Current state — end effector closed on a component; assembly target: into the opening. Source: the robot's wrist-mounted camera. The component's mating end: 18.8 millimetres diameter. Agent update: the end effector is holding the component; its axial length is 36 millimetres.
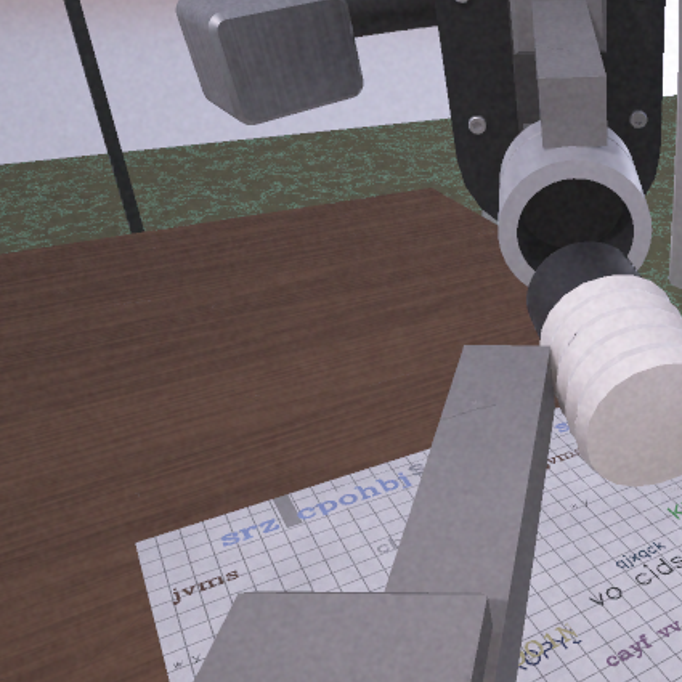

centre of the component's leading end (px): [581, 291]
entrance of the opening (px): [576, 234]
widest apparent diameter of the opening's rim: 117 px
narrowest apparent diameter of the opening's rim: 106 px
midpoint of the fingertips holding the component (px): [637, 378]
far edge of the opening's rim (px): [583, 285]
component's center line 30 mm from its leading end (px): [642, 398]
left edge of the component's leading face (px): [528, 304]
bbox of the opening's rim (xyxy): [517, 178, 633, 285]
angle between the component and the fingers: 19°
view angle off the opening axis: 26°
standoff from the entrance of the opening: 13.6 mm
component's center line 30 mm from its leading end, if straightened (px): [597, 404]
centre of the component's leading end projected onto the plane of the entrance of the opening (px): [576, 253]
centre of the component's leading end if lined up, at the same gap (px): [581, 271]

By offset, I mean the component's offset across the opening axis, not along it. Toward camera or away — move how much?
3.6 mm toward the camera.

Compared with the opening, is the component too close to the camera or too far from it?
Too far

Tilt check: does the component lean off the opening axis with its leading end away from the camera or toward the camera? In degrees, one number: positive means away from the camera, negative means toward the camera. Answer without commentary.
-1

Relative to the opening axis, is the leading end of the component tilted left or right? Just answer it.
left
